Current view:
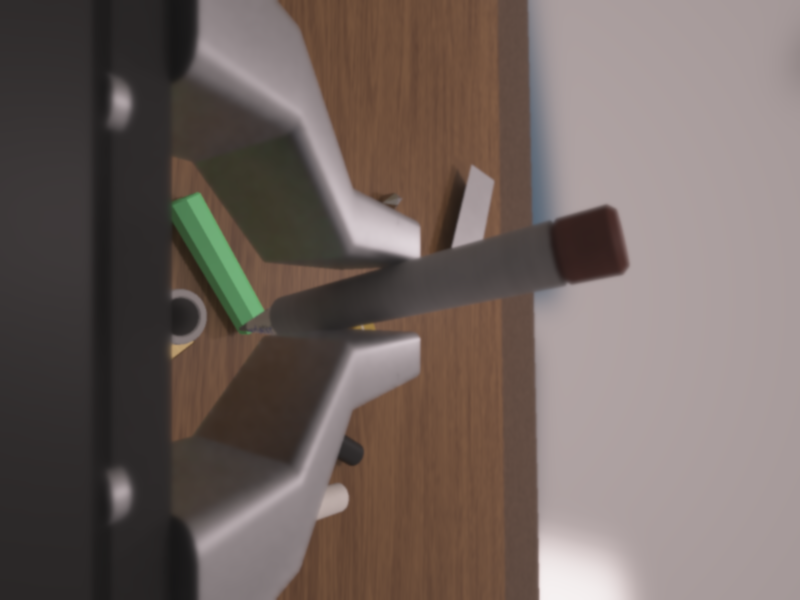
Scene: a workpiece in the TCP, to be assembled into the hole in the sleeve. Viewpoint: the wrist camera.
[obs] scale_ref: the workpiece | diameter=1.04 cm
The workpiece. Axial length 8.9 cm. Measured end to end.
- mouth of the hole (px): (181, 316)
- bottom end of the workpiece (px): (240, 328)
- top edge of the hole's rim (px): (181, 297)
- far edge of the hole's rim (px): (199, 316)
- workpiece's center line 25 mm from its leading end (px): (307, 313)
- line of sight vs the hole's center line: 30°
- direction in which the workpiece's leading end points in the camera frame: [-0.82, 0.19, 0.55]
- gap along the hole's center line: 23.1 mm
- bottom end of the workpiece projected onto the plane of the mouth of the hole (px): (190, 328)
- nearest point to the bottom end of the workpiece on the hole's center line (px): (231, 315)

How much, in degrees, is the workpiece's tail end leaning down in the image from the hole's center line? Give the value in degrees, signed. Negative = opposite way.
-8

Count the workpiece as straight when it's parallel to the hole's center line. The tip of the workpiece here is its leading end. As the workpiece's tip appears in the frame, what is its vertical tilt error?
Tip tilted down

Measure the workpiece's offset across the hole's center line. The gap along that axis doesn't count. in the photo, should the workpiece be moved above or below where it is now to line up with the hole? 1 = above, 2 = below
1

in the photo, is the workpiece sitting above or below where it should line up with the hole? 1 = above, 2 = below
2

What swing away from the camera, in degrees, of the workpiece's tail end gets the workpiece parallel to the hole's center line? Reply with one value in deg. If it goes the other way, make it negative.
1

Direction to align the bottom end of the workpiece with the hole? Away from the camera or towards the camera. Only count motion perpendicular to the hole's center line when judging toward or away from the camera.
towards

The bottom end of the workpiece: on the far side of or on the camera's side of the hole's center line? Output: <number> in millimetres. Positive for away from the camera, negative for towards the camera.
2.8
